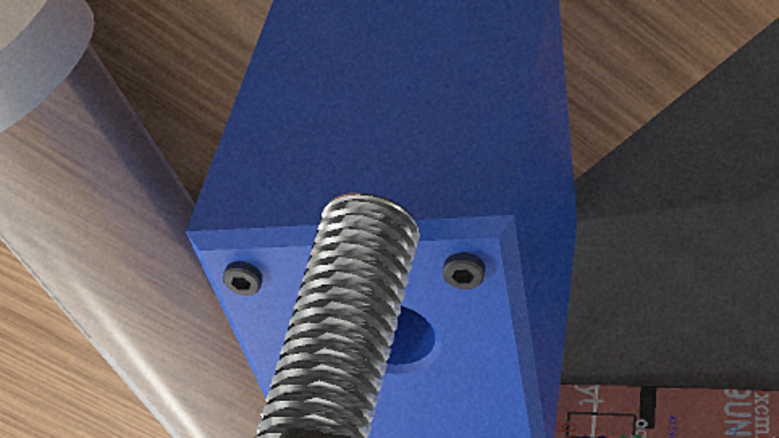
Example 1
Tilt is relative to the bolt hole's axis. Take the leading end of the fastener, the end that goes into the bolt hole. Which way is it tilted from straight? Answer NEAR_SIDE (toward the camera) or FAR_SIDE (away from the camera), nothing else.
NEAR_SIDE

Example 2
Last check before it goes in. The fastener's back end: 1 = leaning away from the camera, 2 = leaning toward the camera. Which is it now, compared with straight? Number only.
1

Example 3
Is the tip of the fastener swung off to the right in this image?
Yes.

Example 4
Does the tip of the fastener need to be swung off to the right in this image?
No.

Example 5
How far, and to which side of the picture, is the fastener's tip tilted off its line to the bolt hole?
2° to the right

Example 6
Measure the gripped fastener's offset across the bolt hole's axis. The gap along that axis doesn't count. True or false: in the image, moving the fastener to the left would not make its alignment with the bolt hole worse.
False

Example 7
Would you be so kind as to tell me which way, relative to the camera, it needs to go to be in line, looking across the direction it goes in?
Away from the camera

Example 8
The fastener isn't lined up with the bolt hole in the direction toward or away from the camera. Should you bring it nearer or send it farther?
Farther
